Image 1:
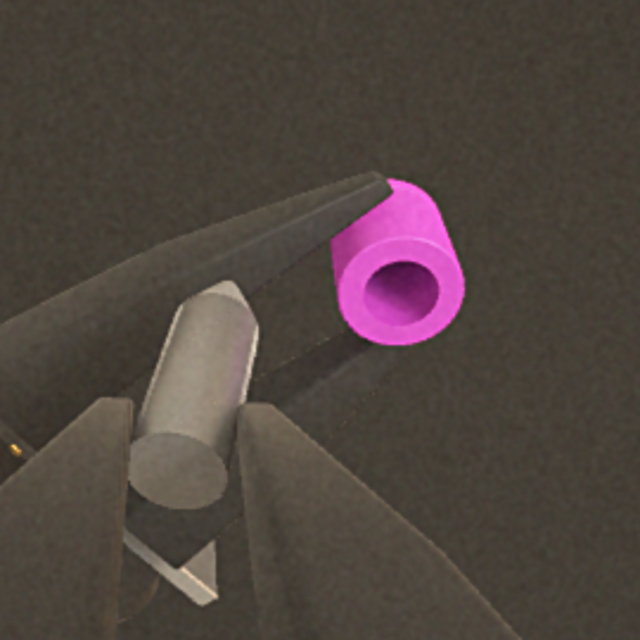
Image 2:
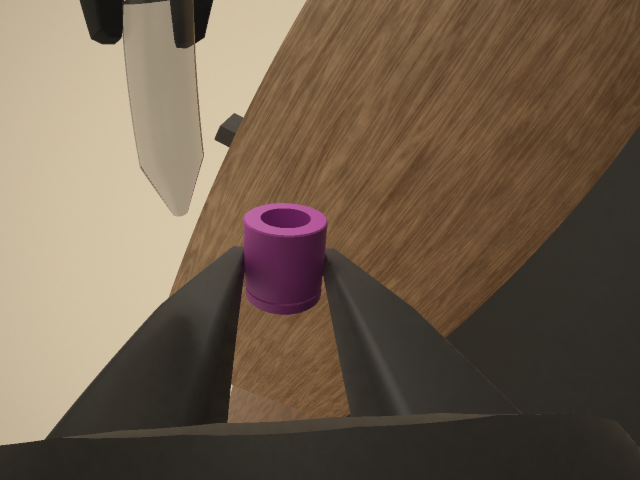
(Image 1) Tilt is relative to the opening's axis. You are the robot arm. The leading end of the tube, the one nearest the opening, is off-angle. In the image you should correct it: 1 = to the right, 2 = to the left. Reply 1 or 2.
2
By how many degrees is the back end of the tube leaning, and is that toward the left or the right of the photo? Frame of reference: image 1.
7°, toward the left.
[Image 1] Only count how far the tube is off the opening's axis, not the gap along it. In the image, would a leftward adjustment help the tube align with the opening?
No
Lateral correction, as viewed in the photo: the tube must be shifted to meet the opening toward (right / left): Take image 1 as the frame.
Right
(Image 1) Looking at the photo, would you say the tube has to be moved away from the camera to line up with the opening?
Yes
